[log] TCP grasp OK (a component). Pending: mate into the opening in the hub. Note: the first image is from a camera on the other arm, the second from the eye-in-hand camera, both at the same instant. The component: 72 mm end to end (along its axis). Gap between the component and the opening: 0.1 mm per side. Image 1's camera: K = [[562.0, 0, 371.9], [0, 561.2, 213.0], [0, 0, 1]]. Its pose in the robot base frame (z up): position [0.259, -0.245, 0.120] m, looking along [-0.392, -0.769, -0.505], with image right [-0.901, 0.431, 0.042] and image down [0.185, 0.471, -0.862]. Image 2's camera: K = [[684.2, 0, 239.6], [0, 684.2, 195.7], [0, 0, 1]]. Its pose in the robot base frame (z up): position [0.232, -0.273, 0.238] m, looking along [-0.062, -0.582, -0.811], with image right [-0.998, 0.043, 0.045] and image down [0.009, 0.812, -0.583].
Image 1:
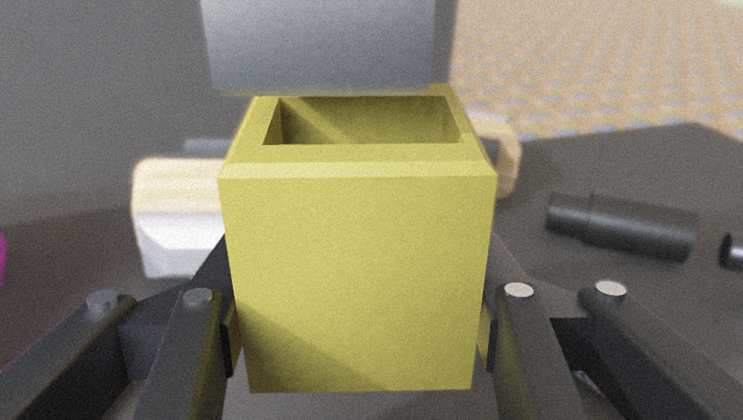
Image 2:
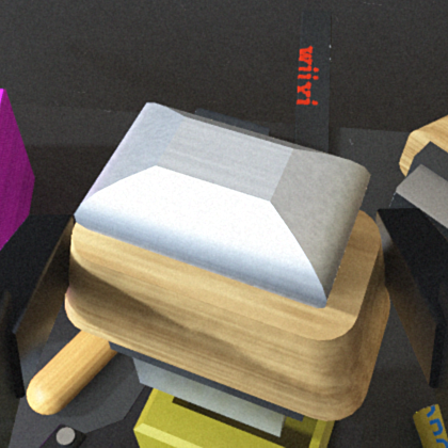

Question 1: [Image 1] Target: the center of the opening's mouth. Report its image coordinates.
(362, 117)
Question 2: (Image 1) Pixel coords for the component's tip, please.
(325, 74)
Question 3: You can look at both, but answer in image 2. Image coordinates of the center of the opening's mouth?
(255, 381)
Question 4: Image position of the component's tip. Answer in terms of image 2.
(228, 364)
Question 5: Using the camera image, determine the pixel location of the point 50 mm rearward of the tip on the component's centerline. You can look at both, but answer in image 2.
(226, 242)
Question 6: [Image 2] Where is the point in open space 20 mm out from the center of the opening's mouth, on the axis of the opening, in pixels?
(258, 345)
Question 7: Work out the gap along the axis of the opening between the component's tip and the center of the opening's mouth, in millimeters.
8.3 mm
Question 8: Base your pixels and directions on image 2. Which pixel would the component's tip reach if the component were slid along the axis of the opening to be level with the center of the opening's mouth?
(228, 378)
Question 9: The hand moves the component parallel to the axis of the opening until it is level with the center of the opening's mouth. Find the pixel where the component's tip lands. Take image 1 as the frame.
(327, 121)
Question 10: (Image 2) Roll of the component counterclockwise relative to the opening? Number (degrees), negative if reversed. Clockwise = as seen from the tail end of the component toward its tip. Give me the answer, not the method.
0.3
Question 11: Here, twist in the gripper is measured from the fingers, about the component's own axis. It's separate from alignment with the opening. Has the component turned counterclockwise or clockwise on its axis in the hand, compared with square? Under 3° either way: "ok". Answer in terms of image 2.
clockwise
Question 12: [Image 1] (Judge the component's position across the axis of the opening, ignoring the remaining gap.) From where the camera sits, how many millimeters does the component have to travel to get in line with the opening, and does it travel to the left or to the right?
6.2 mm, to the right
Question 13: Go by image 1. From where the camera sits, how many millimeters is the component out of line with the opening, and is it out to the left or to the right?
6.2 mm, to the left
